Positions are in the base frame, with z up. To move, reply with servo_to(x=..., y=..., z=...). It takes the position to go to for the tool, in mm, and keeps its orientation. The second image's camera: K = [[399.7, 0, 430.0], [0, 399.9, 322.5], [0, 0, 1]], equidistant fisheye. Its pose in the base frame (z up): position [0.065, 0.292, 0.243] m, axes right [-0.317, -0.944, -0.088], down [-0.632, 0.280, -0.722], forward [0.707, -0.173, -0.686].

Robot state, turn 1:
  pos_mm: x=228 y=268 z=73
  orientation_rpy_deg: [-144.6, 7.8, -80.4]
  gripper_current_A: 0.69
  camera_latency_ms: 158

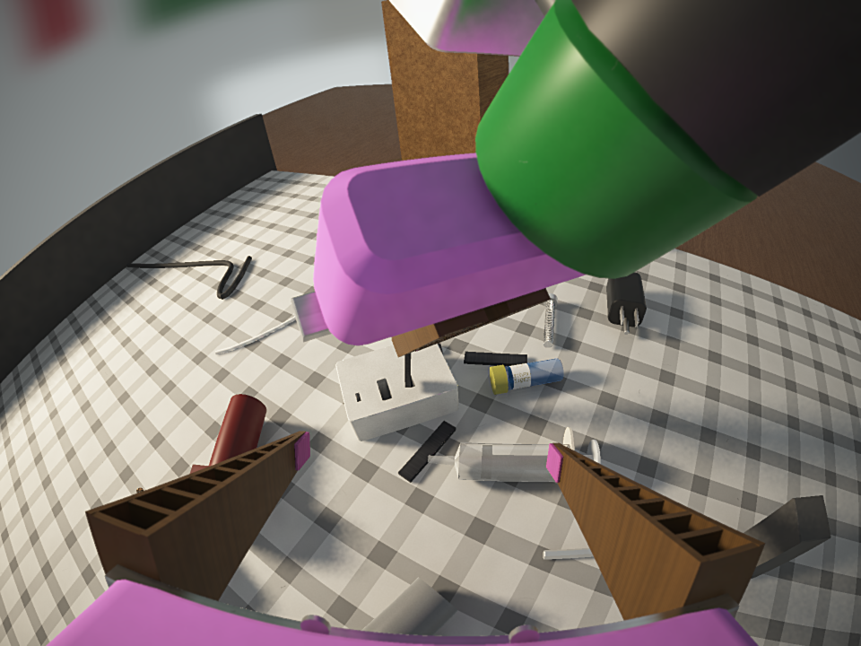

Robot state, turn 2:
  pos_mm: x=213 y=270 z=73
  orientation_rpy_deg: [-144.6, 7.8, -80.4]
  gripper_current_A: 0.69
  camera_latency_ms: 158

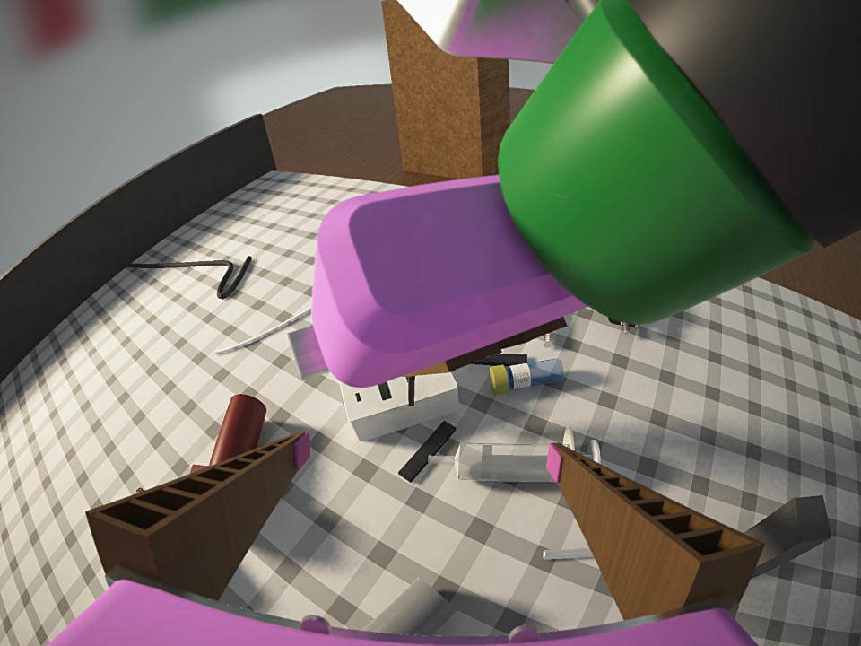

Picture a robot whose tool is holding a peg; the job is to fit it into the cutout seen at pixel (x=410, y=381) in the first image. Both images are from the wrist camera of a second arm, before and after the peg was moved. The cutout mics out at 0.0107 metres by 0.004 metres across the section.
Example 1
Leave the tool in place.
servo_to(x=213, y=270, z=73)

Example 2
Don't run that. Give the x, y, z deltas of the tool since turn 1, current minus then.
x=-15 y=2 z=0
